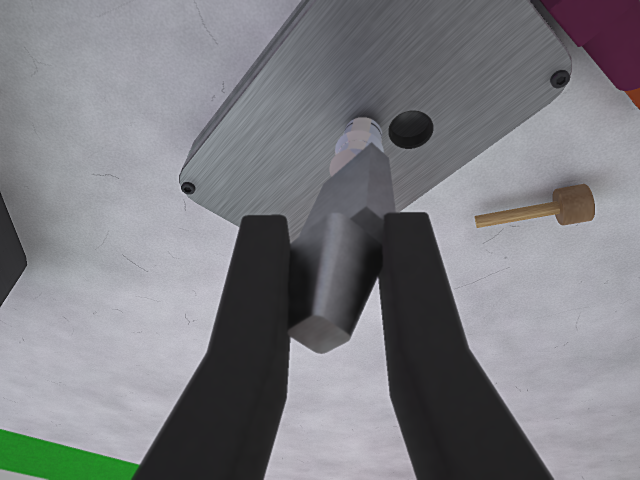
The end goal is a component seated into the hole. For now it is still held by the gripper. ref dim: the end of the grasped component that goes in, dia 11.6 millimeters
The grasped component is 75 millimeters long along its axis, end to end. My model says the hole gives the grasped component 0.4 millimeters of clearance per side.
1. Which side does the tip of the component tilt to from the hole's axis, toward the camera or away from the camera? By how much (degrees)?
6° away
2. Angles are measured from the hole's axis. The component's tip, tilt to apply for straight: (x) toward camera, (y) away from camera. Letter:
x
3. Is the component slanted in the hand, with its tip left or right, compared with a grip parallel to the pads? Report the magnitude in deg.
10° right
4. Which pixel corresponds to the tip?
(363, 133)
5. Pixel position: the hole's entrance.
(410, 130)
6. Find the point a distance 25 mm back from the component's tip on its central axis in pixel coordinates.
(353, 180)
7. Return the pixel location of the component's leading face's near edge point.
(361, 117)
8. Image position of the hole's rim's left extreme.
(390, 132)
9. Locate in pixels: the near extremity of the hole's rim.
(410, 112)
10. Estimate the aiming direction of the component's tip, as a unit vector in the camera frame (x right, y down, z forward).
[0.17, -0.66, 0.73]
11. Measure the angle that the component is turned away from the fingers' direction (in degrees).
12
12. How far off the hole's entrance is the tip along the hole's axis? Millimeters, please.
2 mm
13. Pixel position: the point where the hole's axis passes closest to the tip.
(411, 134)
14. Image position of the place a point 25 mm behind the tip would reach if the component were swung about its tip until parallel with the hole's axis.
(364, 187)
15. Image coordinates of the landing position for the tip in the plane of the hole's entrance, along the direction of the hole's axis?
(363, 129)
